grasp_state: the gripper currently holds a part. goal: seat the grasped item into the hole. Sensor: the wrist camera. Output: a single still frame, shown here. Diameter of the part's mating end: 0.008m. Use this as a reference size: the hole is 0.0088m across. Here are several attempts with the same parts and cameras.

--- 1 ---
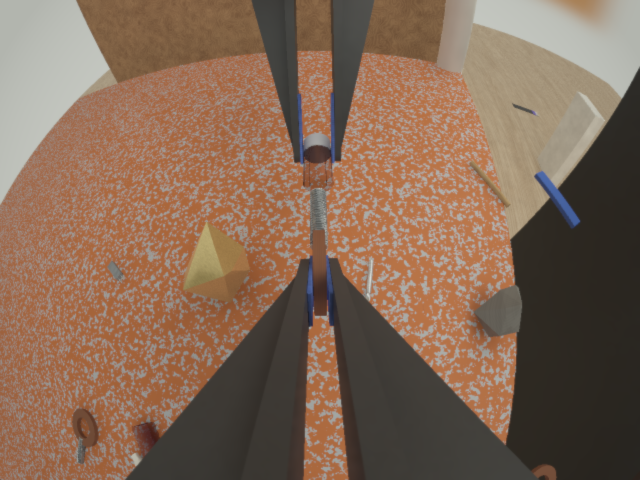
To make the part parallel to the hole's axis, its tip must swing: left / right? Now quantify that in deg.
0.5° left
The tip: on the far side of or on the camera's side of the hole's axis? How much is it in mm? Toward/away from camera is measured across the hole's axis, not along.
2.5 mm to the camera's side
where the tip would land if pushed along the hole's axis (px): x=317, y=181

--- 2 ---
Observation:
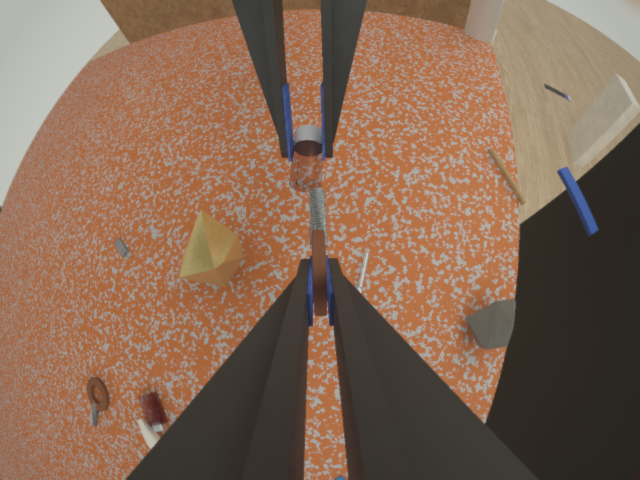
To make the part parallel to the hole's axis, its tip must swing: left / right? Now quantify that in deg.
3.7° right
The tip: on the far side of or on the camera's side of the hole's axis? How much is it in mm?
3.3 mm to the far side
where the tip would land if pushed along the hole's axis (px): x=317, y=189

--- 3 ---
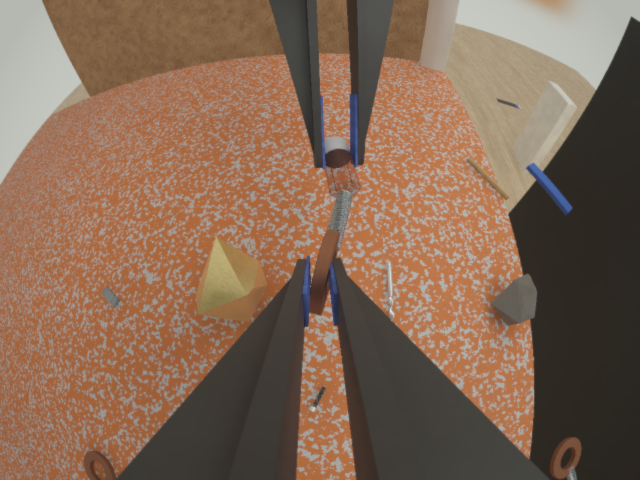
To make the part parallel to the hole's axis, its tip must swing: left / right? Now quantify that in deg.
21.3° left
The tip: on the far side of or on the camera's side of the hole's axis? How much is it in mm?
1.2 mm to the far side
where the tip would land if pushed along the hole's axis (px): x=344, y=191

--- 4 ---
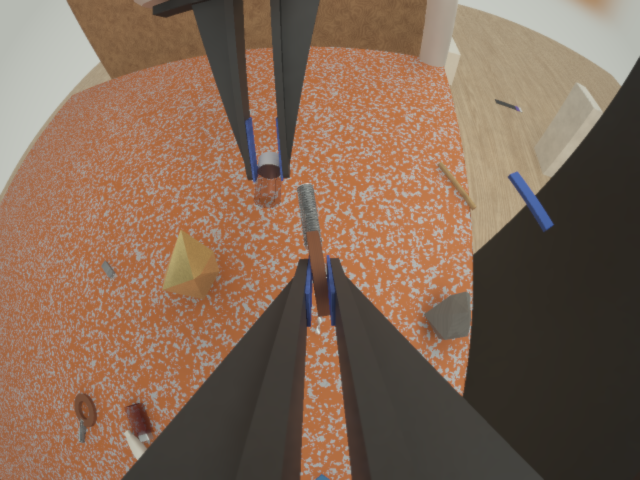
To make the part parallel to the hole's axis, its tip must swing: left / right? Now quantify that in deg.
7.2° right
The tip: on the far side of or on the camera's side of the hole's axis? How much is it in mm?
28.2 mm to the camera's side
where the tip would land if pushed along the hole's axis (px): x=305, y=172

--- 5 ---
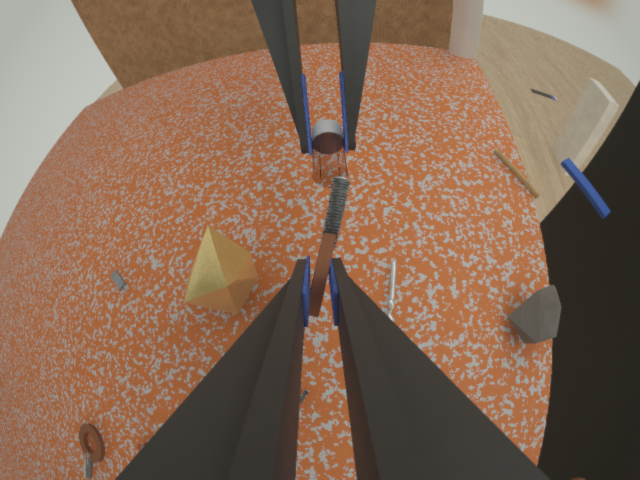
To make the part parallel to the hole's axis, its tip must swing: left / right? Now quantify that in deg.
15.9° left
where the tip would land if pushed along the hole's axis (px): x=341, y=176

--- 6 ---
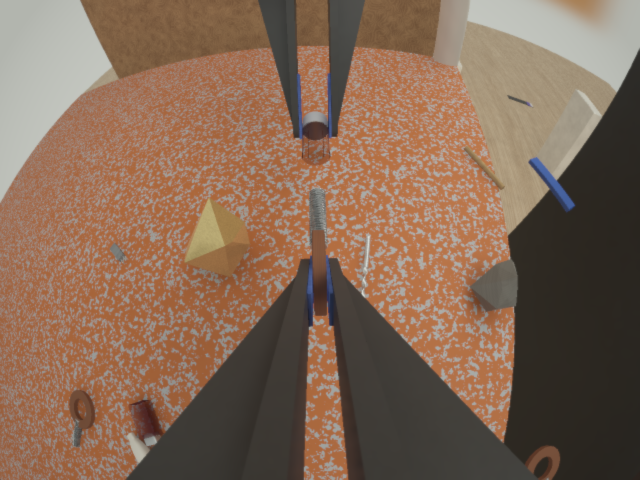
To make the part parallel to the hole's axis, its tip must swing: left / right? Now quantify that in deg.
0.0°
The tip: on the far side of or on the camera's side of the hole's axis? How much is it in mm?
0.0 mm
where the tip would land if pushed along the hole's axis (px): x=316, y=156
